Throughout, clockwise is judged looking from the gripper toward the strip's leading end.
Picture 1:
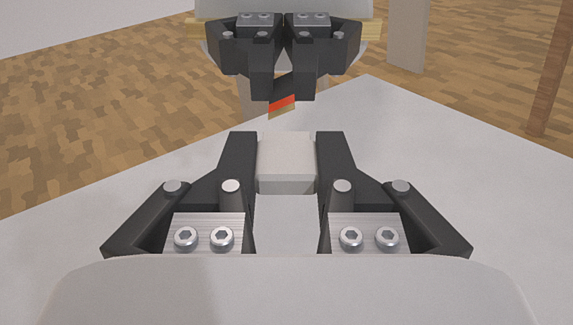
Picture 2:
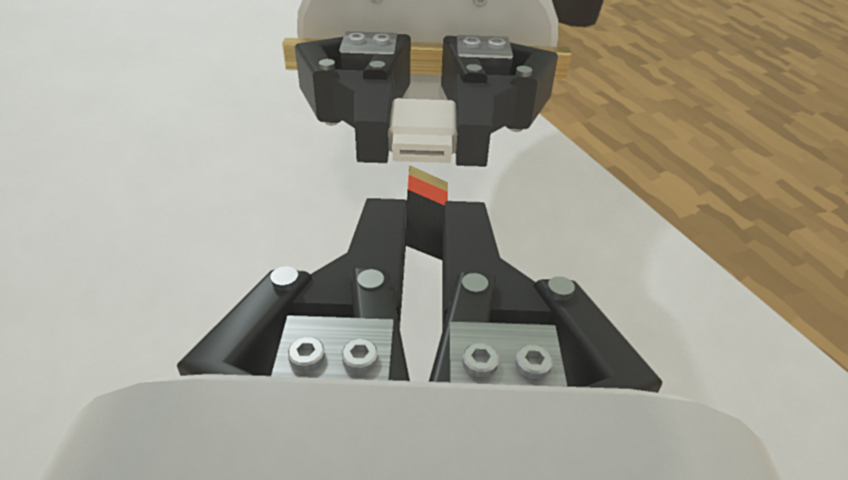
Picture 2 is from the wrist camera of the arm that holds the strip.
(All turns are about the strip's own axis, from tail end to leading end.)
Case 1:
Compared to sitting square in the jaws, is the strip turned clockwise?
yes
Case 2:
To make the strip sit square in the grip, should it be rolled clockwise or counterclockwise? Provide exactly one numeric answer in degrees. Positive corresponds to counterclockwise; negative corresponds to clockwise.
26
